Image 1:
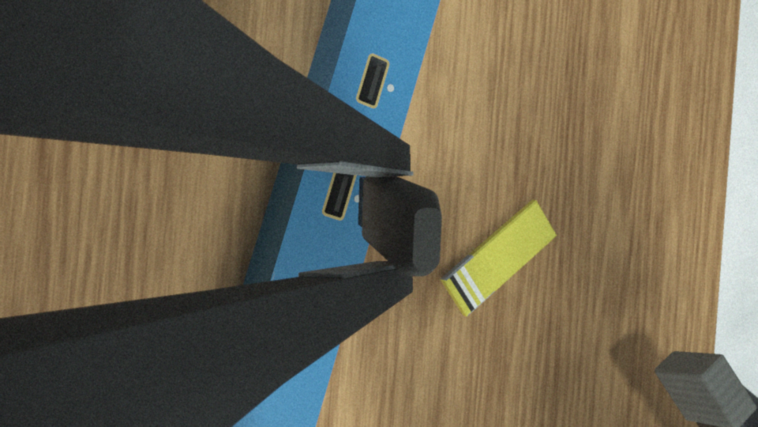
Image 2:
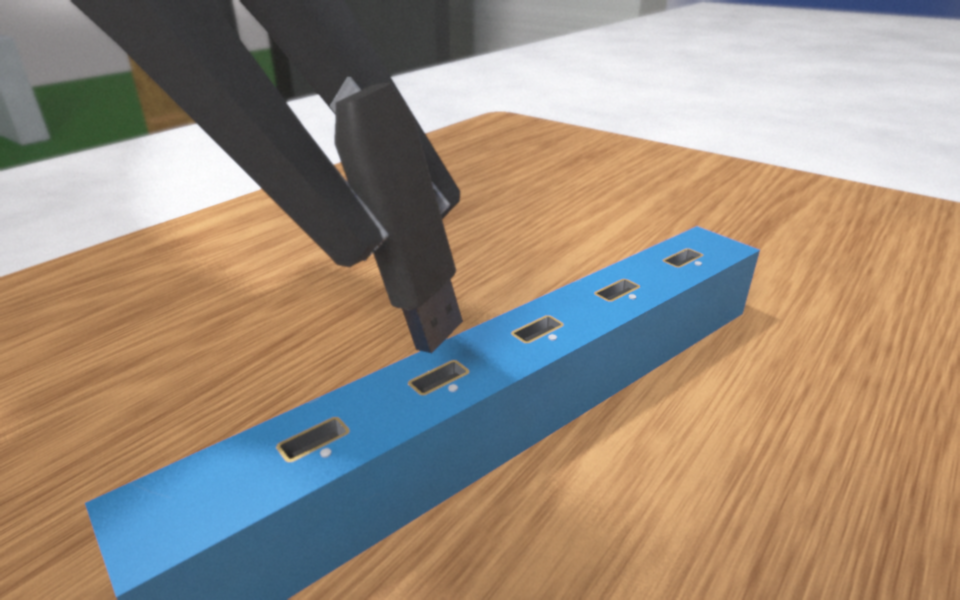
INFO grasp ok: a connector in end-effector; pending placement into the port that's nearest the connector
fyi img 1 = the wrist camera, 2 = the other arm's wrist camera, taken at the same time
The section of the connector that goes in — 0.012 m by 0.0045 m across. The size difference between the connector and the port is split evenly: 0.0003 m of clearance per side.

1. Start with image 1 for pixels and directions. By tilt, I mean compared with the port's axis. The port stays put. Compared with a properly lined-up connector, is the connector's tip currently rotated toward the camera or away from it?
The tip is rotated 11° away from the camera.
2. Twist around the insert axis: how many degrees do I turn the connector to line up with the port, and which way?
18°, clockwise
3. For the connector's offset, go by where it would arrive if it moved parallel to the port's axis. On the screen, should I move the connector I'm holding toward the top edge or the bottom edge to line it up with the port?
top
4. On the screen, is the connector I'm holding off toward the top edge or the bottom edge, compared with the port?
bottom
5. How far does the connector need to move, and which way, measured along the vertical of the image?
1.9 mm toward the top
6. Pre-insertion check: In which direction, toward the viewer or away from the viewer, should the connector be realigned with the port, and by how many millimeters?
Toward the viewer, 2.3 mm
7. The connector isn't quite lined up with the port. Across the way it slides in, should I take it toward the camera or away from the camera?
toward
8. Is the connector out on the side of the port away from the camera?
Yes
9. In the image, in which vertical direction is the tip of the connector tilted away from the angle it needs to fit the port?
Up
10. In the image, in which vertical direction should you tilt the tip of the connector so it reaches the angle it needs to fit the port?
Down
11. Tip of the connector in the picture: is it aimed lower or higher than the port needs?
higher
